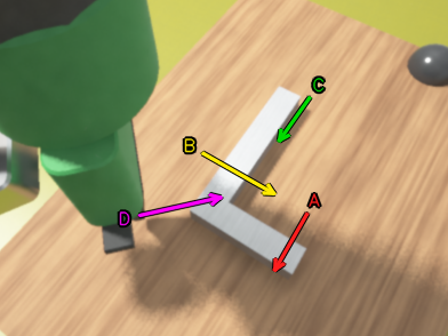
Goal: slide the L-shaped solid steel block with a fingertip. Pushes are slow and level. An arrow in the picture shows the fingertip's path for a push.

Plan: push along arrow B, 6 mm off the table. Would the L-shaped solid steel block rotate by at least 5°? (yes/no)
no

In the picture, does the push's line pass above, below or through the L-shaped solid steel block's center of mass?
Through it

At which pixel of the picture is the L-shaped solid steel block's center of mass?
(251, 179)

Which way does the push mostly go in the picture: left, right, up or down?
right
